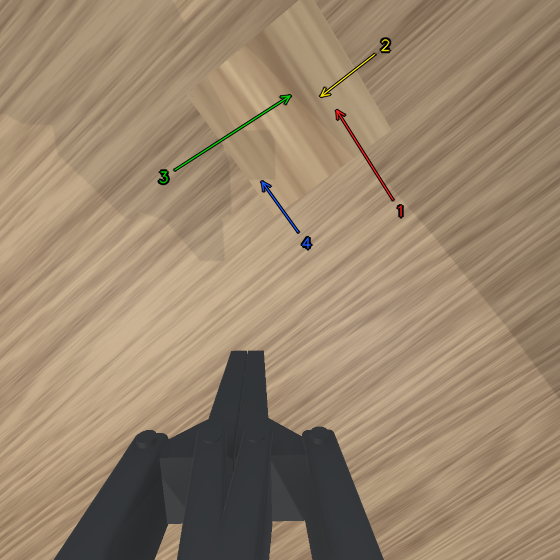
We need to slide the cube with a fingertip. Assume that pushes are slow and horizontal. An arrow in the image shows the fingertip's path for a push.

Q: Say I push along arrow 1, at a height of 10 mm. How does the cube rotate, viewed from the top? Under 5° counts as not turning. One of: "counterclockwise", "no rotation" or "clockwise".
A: counterclockwise
